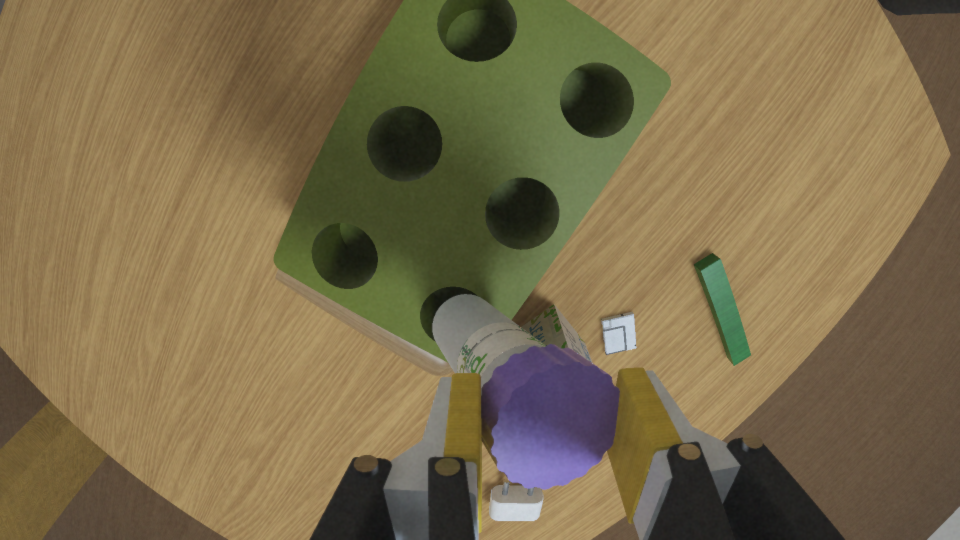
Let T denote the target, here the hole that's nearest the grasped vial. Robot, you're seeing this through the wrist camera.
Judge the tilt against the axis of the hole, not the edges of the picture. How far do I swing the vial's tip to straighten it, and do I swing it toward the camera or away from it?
14°, toward the camera
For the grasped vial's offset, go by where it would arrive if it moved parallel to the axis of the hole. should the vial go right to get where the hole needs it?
no
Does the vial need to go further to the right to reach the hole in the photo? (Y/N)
N
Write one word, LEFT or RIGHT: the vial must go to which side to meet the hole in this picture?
LEFT
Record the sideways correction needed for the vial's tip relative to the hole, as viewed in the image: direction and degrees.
Right, 15°
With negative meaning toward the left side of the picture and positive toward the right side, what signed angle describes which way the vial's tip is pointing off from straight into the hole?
-15°
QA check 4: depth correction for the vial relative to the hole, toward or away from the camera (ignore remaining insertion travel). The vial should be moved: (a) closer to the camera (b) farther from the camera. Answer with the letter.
a
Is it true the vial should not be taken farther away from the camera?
Yes
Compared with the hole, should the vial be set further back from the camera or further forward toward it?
Further forward
